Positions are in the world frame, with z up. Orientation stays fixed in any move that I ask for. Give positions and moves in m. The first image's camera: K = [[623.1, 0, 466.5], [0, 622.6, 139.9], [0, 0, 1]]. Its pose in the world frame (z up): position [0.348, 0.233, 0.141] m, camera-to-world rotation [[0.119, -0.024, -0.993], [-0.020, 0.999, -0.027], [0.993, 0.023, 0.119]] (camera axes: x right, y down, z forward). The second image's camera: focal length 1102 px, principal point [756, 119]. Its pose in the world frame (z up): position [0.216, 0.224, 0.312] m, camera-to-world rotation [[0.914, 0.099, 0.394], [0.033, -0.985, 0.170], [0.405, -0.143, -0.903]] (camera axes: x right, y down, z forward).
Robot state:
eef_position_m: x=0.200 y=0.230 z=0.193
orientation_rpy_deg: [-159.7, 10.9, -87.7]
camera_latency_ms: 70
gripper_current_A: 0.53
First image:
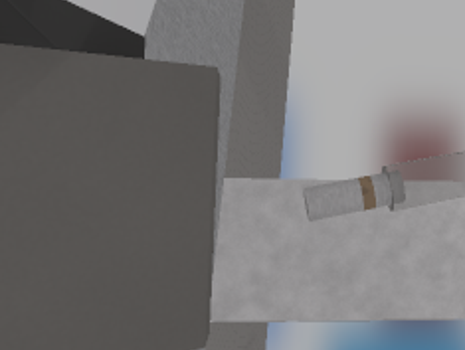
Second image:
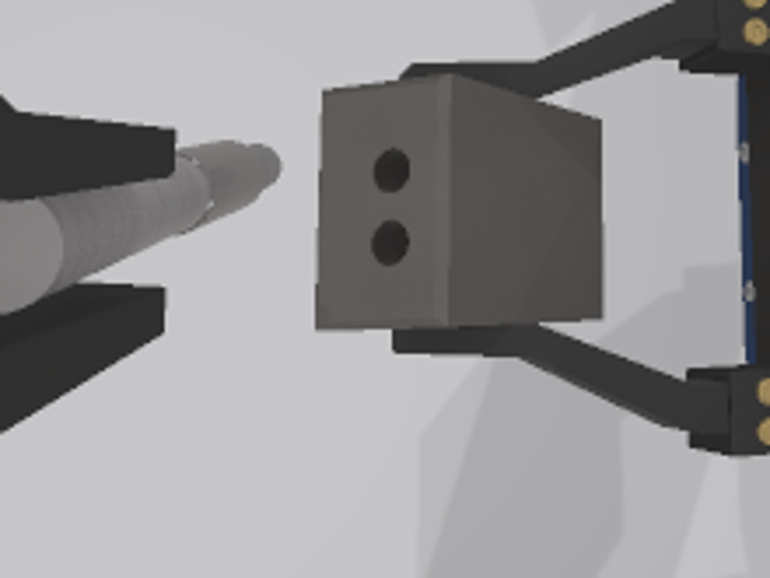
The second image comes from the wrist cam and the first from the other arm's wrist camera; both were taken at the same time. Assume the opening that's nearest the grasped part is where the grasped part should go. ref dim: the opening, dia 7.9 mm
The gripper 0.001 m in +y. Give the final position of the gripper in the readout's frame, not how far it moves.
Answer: x=0.200 y=0.231 z=0.193
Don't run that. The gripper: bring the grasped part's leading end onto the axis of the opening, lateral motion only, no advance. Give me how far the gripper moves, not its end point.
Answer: x=0.002 y=0.002 z=0.002
